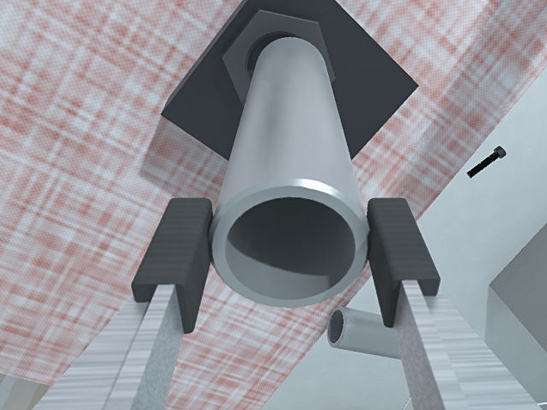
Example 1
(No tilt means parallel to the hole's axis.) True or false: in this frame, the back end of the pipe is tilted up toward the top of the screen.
False
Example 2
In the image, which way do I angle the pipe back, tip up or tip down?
Tip down
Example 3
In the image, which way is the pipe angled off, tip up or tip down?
Tip up
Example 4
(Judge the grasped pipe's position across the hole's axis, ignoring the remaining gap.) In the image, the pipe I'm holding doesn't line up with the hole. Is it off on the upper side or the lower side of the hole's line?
upper
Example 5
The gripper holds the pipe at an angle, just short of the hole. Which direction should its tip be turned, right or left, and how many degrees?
Left, 8 degrees
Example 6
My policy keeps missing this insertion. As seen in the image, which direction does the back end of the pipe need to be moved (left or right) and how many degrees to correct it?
Right, 8 degrees
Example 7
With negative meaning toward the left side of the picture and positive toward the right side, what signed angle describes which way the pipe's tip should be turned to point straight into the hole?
-8°
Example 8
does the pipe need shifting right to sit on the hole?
no
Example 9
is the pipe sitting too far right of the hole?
yes
